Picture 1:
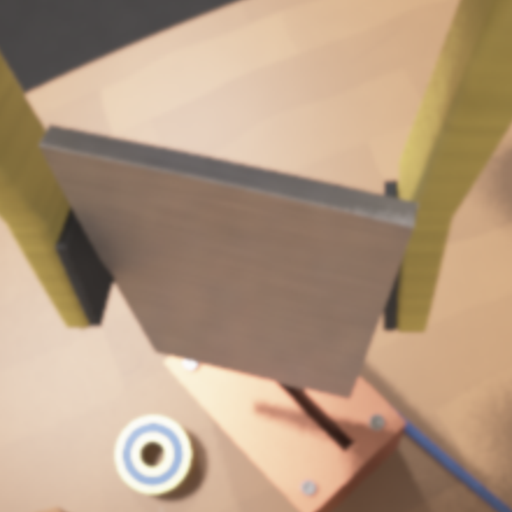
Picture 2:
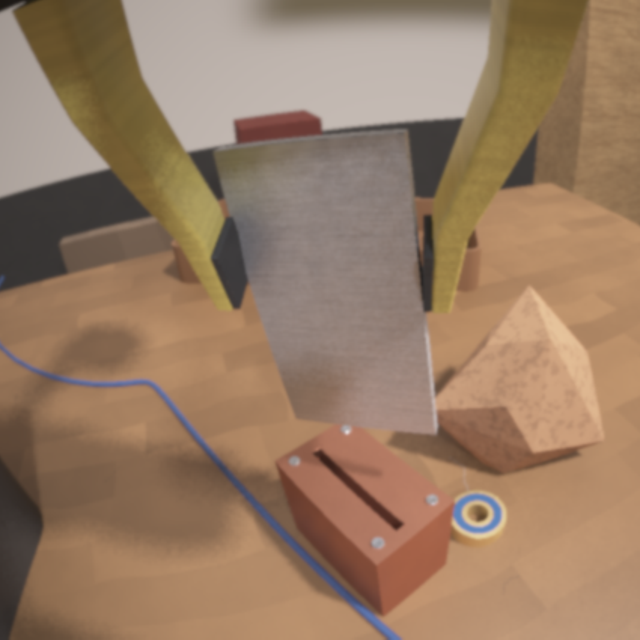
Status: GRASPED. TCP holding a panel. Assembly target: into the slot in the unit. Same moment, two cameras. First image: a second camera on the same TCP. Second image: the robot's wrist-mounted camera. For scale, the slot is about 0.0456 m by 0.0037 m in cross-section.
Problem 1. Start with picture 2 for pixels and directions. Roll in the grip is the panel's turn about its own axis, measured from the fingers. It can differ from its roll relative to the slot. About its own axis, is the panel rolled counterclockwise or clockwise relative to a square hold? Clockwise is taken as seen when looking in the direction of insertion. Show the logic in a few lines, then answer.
Across its tip, its midline runs from [297, 415] to [436, 430]
Square in the fingers, that would run from [294, 425] to [437, 419]
So it's rolled about 11° clockwise
Answer: Clockwise
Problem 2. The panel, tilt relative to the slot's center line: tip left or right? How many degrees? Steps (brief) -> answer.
Tip at [363, 423]
50 mm back along its center line: [331, 286]
If it were straight, that would be at [352, 283]
The difference has a component of 21.1 px left
At about 4.06 px/mm, that's 21.1 / 4.06 = 5.2 mm
Its tail end leans asin(5.2 / 50) = 6° that way, so its tip points right
Answer: Right, 6 degrees
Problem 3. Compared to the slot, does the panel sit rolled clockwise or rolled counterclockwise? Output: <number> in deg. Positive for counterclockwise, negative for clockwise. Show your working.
Across its tip, its midline runs from [297, 415] to [436, 430]
Matched to the slot, that would run from [321, 390] to [415, 462]
So it's rolled about 34° counterclockwise
Answer: 34
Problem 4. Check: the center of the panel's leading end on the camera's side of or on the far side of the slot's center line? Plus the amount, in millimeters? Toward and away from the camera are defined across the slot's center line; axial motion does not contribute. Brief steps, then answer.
Picture 2: tip at [363, 423], slot at [354, 486]
Picture 1: tip at [253, 370], slot at [288, 385]
Let g be the gap along the axis, d the offset away from picture 2's camera, and s the offset to the right in picture 2
s ≈ 5.3 mm
In picture 2 it looks 19.0 mm out along the axis: 0.58 g + 0.81 d - 0.02 s = 19.0
In picture 1 it looks 6.4 mm out along the axis: 0.23 g - 0.93 d + 0.29 s = 6.4
Solving: g = 29.9 mm, d = 2.2 mm
Answer: Far side, 2.2 mm
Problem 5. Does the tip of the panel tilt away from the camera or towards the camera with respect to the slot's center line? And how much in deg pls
Away, 1 degree
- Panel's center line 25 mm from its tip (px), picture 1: [247, 336]
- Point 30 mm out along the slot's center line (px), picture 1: [275, 356]
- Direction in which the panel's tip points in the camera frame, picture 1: [-0.09, 0.37, 0.92]
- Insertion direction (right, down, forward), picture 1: [0.01, 0.35, 0.94]
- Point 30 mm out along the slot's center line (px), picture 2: [347, 430]
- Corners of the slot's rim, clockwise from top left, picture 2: [312, 452], [319, 447], [404, 523], [396, 530]
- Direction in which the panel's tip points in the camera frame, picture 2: [0.10, 0.85, 0.51]
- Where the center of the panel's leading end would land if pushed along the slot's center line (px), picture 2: [369, 480]
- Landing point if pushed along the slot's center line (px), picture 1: [269, 396]
